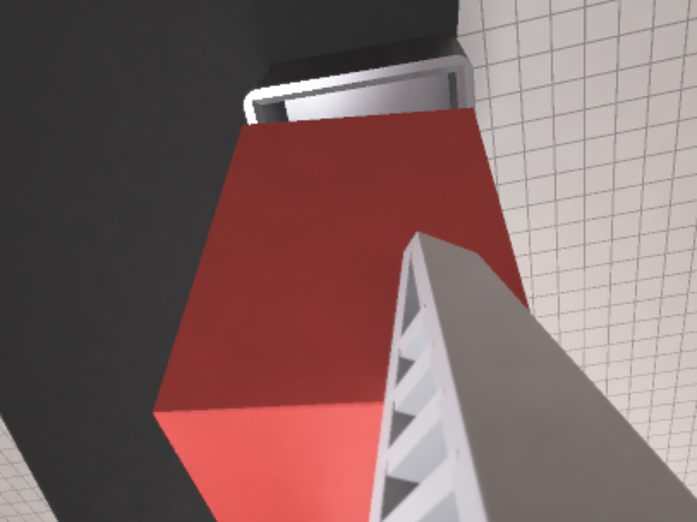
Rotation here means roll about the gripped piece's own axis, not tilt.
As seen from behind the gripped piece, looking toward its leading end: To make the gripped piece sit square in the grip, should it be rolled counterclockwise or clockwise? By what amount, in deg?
Clockwise, 28°

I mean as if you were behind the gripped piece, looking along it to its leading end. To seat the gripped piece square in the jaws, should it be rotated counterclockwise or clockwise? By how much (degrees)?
Clockwise, 28°

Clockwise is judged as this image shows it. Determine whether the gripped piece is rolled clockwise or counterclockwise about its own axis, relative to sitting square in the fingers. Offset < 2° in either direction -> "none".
Counterclockwise

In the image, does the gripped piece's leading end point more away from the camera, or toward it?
Away

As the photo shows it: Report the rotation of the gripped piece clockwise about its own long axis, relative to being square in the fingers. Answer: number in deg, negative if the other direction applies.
-28
